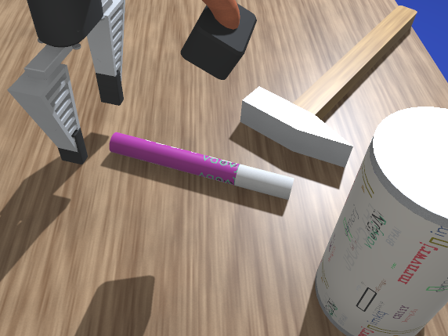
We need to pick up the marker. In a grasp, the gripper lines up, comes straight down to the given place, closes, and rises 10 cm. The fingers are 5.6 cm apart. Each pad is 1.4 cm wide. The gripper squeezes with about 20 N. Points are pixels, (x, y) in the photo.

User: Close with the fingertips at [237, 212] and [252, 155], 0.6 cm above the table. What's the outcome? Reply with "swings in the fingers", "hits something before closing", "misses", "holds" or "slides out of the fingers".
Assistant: holds
